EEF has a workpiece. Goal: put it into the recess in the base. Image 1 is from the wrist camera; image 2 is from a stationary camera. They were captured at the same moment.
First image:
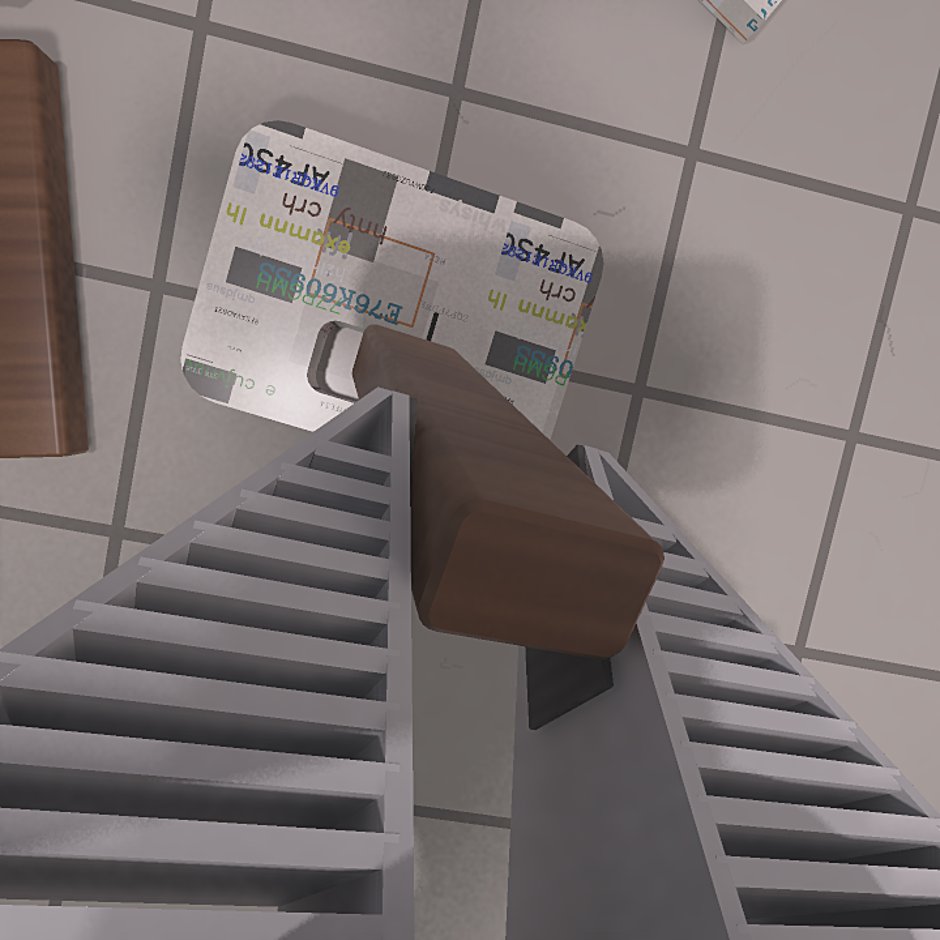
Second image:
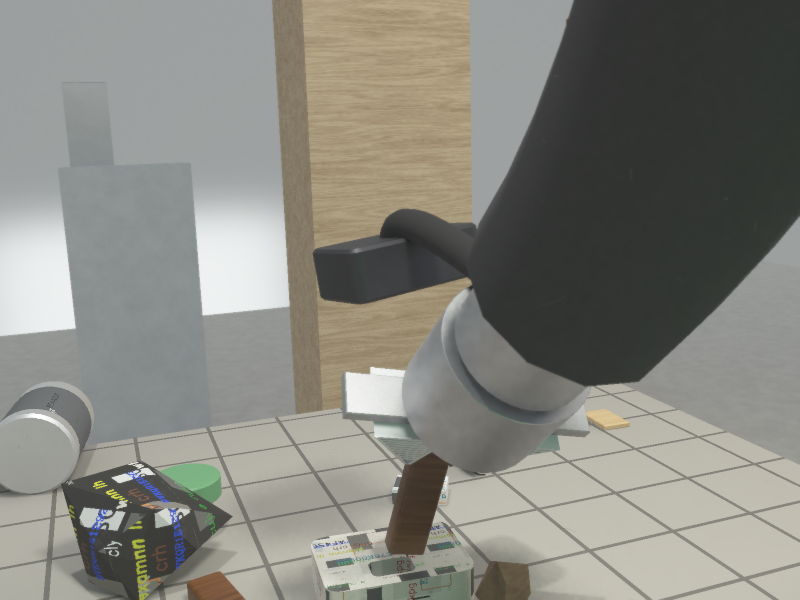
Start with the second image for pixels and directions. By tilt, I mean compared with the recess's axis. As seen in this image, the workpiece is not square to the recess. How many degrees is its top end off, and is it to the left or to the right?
14 degrees, to the right
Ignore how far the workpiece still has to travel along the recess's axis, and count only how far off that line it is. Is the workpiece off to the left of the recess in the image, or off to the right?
It's off to the right.
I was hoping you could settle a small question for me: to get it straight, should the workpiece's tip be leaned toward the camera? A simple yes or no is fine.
Yes
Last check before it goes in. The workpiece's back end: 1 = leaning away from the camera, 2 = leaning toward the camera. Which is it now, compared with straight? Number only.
2
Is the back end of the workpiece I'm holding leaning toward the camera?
Yes.
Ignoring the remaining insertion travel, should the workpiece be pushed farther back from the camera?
No.
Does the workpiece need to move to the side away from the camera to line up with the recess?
No
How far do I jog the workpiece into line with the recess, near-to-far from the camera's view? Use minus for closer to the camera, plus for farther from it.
-4.3 mm
